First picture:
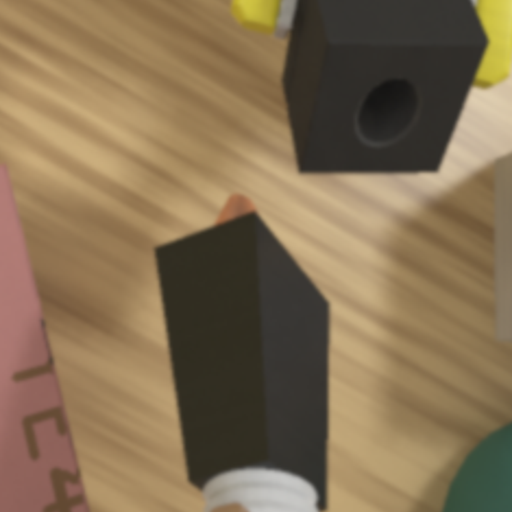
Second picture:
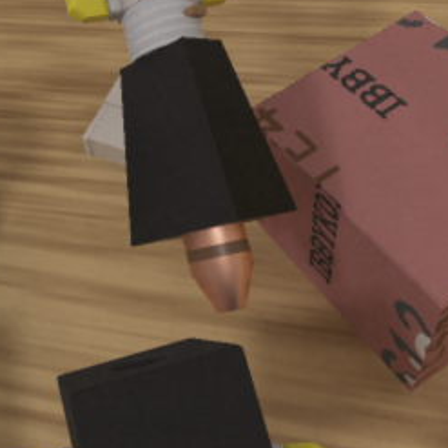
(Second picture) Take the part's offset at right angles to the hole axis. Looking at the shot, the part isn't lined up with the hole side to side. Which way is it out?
Right
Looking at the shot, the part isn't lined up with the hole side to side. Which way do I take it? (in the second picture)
Left
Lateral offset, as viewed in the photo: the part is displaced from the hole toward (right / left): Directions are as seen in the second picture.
Right
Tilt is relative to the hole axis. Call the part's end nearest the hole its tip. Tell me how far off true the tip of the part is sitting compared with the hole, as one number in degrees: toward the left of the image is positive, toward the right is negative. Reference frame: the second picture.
3°
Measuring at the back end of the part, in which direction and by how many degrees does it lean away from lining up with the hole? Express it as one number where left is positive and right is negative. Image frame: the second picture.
-3°
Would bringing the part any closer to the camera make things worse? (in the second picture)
No
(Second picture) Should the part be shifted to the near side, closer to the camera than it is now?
Yes
